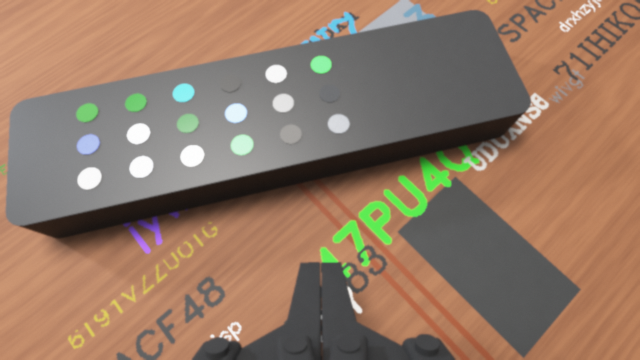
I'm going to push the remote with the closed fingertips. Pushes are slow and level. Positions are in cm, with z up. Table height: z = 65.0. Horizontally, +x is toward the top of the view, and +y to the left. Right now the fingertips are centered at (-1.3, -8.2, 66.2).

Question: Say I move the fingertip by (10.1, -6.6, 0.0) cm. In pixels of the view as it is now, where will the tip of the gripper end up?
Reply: (491, 20)

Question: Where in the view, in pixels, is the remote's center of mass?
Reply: (274, 119)

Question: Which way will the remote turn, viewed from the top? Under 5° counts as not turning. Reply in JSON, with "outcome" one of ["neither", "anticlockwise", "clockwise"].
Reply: {"outcome": "anticlockwise"}

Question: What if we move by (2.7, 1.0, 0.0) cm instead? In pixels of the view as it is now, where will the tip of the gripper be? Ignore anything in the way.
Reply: (288, 206)
